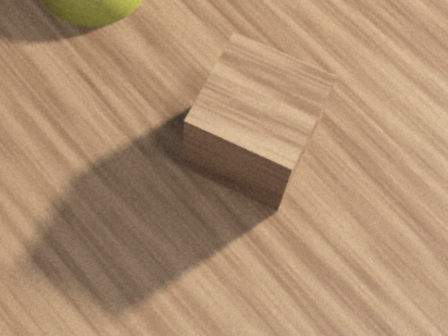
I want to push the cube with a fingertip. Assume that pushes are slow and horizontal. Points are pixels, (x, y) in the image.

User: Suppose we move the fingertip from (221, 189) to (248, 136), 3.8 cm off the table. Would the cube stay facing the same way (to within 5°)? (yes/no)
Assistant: yes
